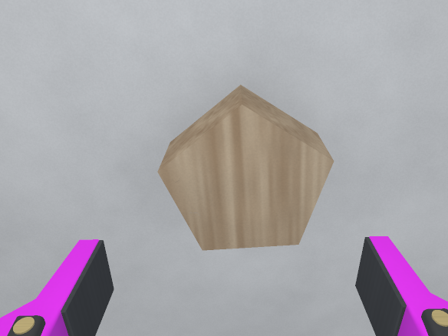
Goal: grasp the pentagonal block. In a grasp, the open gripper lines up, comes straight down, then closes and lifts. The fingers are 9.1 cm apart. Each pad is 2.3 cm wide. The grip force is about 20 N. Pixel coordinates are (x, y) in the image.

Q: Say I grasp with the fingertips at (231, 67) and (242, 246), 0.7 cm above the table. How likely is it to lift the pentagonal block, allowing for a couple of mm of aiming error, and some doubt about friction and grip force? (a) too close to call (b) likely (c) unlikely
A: b
